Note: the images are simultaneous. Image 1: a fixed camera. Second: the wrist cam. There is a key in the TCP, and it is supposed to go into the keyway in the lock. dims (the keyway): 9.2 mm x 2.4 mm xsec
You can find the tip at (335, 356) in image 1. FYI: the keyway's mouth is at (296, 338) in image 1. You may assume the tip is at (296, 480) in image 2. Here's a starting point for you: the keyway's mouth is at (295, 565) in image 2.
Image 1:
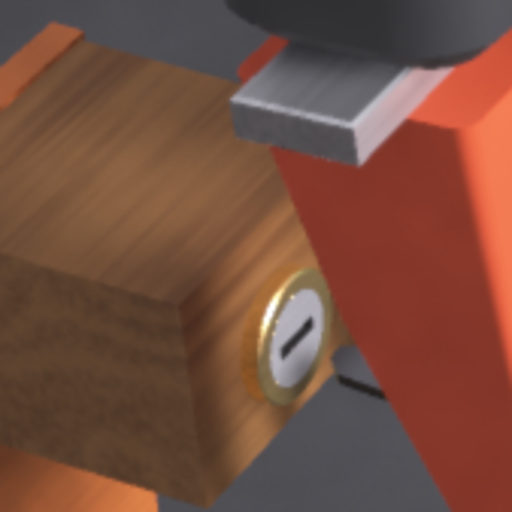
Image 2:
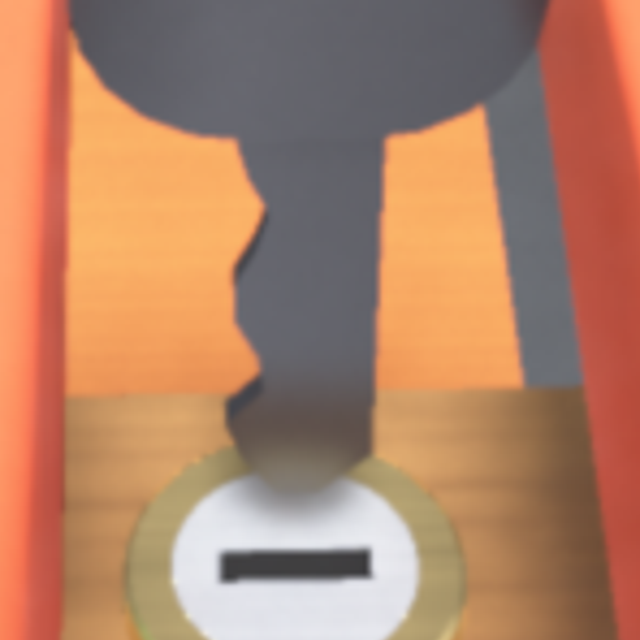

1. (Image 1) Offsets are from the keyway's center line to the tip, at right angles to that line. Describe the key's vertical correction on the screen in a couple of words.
Move it up

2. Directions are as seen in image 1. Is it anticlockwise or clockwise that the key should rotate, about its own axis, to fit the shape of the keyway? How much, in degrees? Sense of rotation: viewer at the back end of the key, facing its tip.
0°

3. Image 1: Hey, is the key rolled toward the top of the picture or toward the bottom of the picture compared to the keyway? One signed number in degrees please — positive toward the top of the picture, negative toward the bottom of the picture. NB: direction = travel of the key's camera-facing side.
0

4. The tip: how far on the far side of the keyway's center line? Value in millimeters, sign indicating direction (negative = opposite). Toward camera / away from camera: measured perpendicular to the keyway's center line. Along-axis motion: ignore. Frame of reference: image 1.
+0.7

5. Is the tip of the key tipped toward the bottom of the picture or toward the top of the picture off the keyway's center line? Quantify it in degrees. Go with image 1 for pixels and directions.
3° up
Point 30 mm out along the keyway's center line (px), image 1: (478, 392)
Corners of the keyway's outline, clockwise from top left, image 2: (217, 550), (370, 547), (373, 580), (218, 583)
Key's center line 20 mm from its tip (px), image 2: (302, 223)
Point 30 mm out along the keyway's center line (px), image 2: (303, 208)
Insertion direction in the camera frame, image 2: [0.00, 0.78, 0.62]
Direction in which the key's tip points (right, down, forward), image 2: [0.00, 0.82, 0.57]
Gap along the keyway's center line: 6.4 mm
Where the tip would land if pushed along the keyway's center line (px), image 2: (295, 549)
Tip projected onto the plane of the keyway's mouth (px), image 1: (297, 344)
